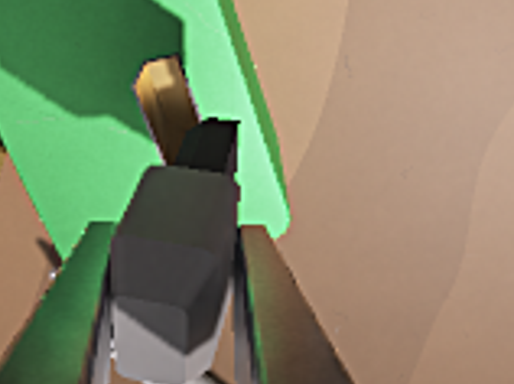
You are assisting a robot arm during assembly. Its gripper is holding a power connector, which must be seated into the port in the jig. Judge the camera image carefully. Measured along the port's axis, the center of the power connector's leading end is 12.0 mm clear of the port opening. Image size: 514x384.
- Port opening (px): (173, 120)
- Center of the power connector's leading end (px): (211, 174)
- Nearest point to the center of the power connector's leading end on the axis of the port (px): (171, 163)
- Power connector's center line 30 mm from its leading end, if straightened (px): (214, 317)
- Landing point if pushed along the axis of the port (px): (209, 131)

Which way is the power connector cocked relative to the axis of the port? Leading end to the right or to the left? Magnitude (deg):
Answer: Right, 13°

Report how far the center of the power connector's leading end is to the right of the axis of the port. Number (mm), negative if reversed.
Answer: 5.8

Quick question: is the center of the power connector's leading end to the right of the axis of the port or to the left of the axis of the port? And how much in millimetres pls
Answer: Right, 5.8 mm

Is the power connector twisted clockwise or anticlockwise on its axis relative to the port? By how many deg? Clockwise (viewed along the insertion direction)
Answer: Clockwise, 18°

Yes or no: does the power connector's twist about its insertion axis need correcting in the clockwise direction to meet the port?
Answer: No

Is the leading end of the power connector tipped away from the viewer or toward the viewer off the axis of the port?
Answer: Toward

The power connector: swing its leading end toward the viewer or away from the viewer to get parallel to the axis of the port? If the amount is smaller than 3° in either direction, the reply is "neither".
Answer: Away

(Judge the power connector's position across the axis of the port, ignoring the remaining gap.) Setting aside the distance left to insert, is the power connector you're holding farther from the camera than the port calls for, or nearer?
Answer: Farther
